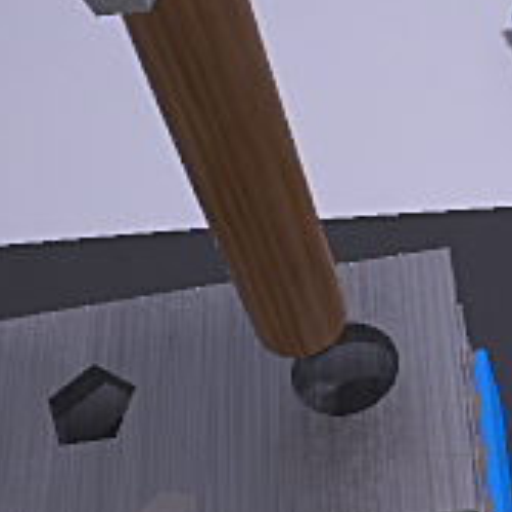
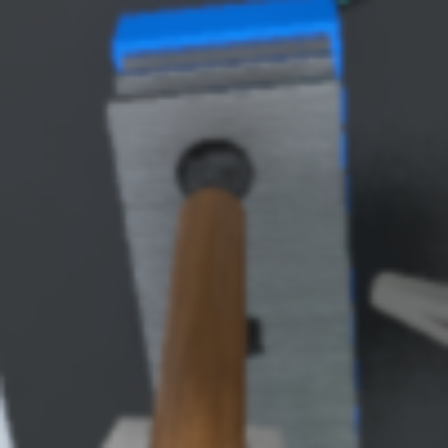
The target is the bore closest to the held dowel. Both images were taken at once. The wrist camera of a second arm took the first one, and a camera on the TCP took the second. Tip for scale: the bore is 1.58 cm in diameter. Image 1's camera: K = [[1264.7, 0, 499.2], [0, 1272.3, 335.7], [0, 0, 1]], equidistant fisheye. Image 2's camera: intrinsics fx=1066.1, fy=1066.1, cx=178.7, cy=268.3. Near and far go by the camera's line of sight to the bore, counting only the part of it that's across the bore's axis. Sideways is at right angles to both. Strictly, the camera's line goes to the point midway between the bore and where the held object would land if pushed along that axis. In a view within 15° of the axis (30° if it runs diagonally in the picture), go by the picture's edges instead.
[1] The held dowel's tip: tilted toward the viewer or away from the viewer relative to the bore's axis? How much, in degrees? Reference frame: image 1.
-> 0 degrees
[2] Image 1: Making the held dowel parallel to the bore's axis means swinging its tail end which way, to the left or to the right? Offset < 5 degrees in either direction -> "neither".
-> neither
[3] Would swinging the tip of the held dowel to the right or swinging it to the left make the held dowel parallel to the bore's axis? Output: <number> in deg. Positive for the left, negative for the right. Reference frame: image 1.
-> 0
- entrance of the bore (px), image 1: (344, 368)
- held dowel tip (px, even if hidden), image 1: (302, 322)
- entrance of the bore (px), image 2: (214, 174)
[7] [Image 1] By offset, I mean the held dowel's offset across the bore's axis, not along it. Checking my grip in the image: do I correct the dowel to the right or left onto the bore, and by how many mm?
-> Right, 3.2 mm
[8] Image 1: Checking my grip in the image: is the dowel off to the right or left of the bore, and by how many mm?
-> Left, 3.2 mm
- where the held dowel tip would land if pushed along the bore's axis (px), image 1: (321, 369)
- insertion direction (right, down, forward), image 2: [0.06, -0.50, 0.86]
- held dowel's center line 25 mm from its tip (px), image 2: (208, 283)
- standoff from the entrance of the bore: 11.6 mm
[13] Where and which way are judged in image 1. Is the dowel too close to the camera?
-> No.
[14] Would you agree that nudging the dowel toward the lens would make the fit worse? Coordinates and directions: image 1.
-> No
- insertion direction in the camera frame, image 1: [0.11, 0.57, 0.82]
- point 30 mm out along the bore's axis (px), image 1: (295, 235)
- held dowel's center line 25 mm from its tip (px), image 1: (257, 203)
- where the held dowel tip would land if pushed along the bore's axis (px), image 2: (214, 190)
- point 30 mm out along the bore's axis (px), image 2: (209, 248)
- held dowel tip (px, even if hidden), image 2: (212, 217)
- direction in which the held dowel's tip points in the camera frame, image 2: [0.05, -0.49, 0.87]
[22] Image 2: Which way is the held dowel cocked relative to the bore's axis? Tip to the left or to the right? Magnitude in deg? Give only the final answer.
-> 0 degrees
